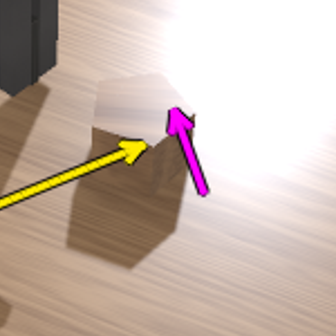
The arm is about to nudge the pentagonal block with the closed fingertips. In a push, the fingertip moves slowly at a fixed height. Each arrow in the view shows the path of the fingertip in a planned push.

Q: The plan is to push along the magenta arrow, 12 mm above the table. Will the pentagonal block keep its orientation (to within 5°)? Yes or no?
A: No
